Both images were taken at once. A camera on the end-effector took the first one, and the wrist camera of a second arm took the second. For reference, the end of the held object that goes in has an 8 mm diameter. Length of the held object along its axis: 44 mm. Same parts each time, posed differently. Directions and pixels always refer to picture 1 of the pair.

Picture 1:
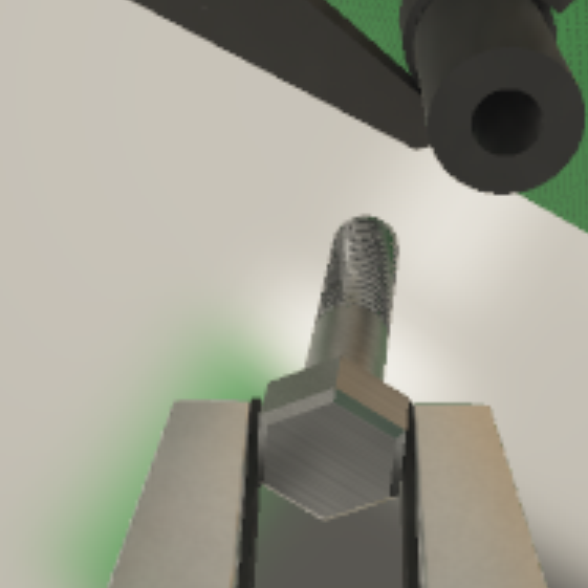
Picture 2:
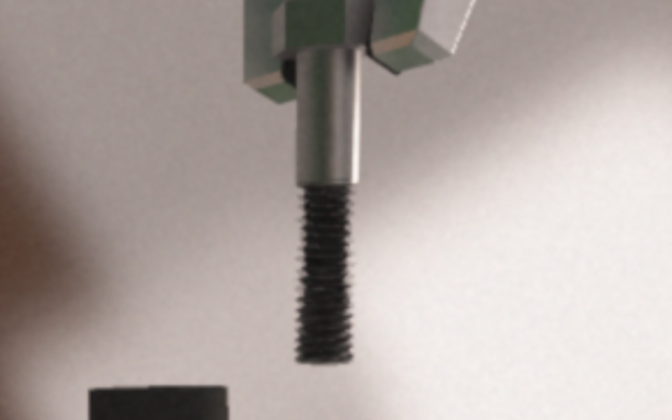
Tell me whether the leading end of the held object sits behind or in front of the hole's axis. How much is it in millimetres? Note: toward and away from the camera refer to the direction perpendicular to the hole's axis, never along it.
11.2 mm behind
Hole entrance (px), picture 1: (507, 122)
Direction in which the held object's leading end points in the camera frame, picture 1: [0.11, -0.30, 0.95]

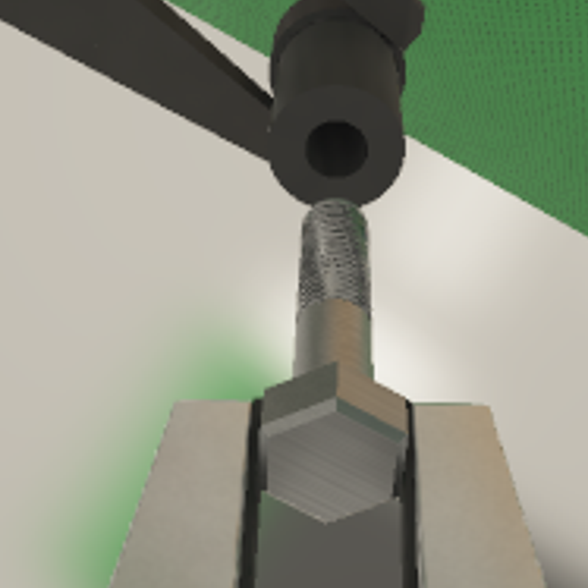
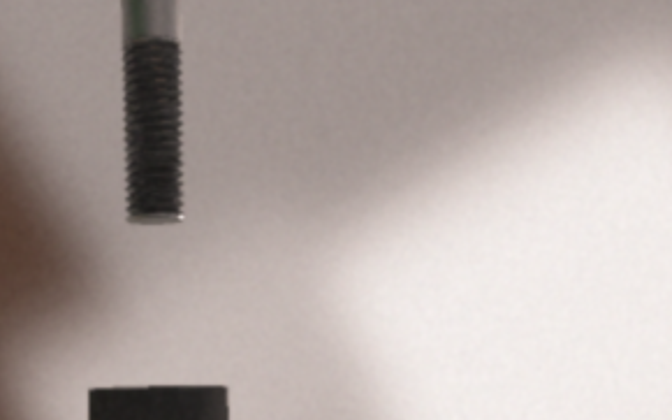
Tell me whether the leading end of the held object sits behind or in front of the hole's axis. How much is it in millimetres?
0.0 mm
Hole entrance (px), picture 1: (336, 149)
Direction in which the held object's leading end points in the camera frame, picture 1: [0.02, -0.37, 0.93]
